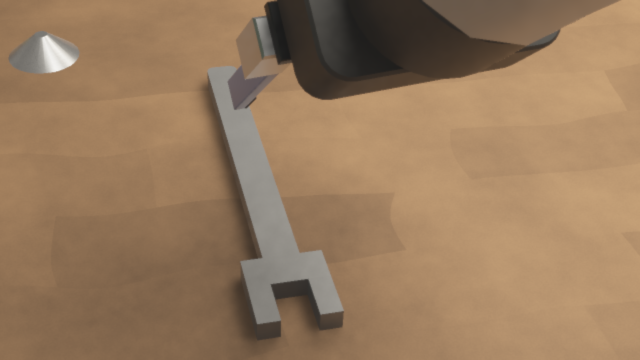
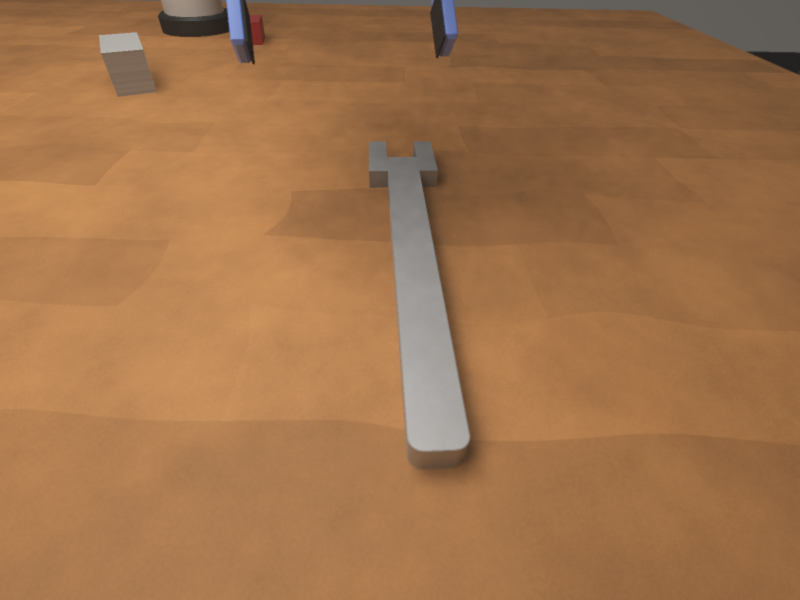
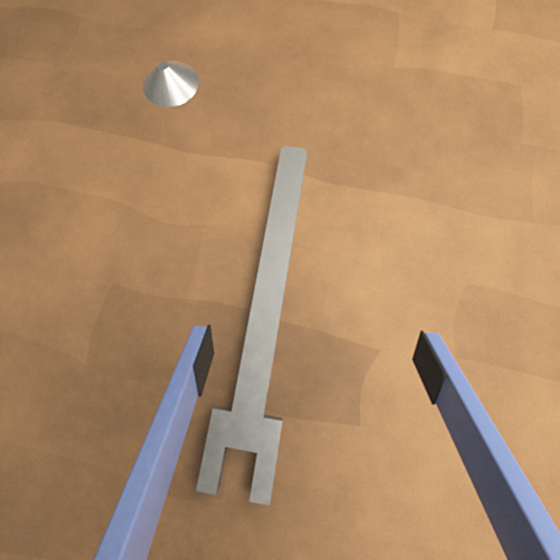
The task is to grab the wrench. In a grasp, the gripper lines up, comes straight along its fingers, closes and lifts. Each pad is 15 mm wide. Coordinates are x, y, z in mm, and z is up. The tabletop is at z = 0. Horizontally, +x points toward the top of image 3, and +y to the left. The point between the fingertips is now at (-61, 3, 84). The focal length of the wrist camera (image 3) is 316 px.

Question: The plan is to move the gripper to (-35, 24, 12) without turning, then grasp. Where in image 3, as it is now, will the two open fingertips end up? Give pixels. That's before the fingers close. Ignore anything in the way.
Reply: (207, 303) and (331, 307)

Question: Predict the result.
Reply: It's held firmly, and lifts cleanly.

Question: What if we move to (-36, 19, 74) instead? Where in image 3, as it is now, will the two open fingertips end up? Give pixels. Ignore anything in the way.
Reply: (185, 282) and (364, 286)

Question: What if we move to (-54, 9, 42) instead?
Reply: (220, 330) and (370, 335)

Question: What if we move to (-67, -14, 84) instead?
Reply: (258, 353) and (465, 359)

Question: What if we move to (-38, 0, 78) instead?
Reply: (227, 284) and (412, 288)
